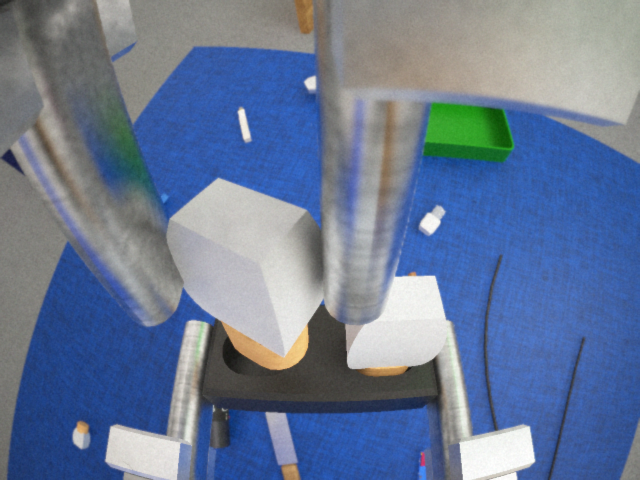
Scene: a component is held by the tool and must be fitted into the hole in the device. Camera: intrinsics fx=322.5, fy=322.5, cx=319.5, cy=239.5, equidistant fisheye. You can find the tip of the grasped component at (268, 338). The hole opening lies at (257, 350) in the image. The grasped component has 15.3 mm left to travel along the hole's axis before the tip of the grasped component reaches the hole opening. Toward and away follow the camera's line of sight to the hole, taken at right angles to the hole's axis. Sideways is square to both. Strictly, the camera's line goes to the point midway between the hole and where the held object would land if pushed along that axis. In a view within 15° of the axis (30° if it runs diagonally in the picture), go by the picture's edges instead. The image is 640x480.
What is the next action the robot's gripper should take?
Turn the component 29 degrees counterclockwise, as seen from its rear end. Move the component 3.4 mm left and 5.5 mm away from the camera. Then guide it straight in.
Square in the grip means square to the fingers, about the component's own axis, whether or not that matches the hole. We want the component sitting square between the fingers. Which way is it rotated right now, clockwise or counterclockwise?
Right now it's rotated clockwise, by 31°.
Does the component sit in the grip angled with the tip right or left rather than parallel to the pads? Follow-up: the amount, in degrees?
Left, 1 degree
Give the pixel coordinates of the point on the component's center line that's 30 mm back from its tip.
(241, 237)
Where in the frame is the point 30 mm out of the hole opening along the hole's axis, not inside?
(231, 282)
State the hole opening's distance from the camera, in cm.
8.4 cm
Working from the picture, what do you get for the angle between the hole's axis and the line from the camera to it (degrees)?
25 degrees
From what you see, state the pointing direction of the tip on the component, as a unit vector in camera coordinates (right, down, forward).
[0.00, 0.69, 0.73]
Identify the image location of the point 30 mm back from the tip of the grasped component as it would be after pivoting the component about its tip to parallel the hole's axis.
(240, 239)
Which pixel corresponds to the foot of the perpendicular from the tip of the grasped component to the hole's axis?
(246, 321)
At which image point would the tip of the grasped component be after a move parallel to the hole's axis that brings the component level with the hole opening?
(277, 364)
